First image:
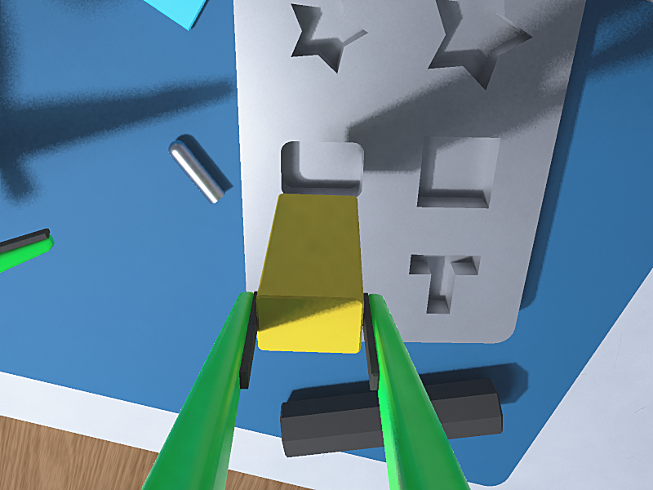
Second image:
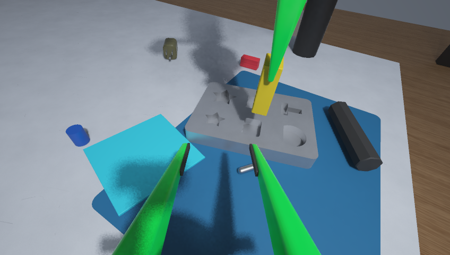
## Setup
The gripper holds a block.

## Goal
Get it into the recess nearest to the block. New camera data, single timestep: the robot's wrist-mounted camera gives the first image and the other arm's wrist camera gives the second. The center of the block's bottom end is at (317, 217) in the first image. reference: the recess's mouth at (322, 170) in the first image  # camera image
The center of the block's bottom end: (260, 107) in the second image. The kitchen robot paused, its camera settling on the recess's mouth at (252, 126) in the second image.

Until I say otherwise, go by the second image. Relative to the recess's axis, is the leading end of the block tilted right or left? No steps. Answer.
Left

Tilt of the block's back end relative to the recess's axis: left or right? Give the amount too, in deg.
Right, 2.9°

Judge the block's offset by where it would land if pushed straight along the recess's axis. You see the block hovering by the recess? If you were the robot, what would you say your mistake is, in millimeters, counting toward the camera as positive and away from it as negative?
+1.8 mm

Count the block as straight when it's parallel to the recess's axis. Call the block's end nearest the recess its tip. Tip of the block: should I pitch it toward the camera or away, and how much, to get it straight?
Toward, 1.8°

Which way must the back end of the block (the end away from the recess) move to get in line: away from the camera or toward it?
Away from the camera

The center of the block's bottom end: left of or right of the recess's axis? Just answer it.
Right
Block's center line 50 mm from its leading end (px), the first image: (311, 295)
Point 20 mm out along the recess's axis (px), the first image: (322, 188)
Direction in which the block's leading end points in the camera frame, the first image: [0.02, -0.50, 0.86]
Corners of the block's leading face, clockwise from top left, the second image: (254, 99), (267, 102), (265, 115), (251, 112)
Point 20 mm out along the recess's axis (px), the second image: (254, 116)
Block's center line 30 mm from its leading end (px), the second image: (266, 87)
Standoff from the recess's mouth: 38.7 mm
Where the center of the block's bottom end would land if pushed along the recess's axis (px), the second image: (254, 128)
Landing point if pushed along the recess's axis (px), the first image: (317, 180)

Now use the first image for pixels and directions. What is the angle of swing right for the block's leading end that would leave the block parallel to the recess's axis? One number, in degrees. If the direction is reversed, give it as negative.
-1.9

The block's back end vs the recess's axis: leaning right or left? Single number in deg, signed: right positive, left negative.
-1.9

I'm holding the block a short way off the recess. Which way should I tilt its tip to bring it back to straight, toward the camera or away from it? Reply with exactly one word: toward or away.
away

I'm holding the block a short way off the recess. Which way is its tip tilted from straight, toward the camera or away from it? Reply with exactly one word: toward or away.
toward
